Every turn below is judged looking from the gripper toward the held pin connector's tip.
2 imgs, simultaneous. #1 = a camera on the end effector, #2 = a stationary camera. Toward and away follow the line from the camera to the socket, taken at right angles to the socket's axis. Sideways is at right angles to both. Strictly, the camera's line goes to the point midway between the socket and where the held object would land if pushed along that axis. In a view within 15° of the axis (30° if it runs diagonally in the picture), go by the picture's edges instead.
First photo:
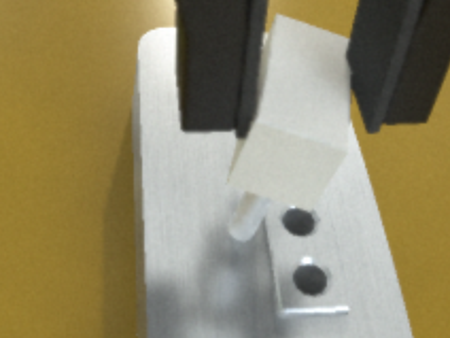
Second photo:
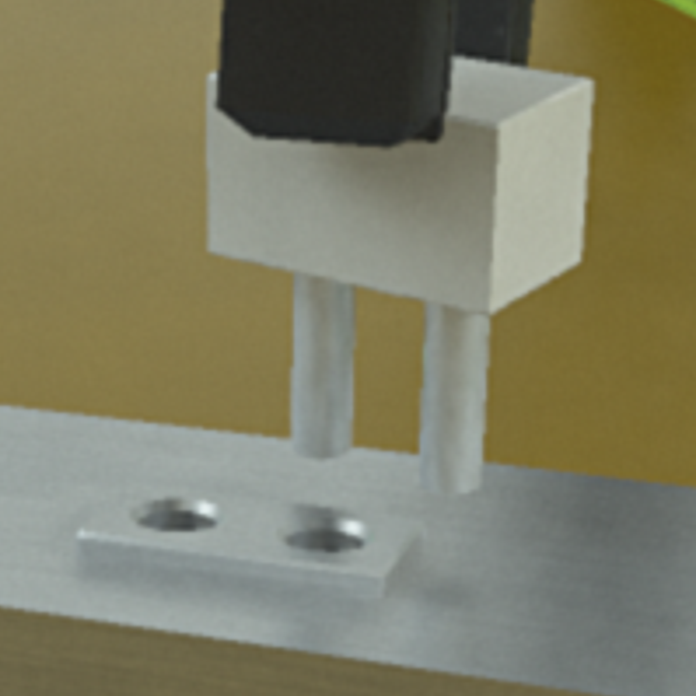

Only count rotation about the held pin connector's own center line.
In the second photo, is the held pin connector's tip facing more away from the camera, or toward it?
away

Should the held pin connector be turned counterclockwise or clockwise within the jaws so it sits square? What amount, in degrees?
counterclockwise, 17°
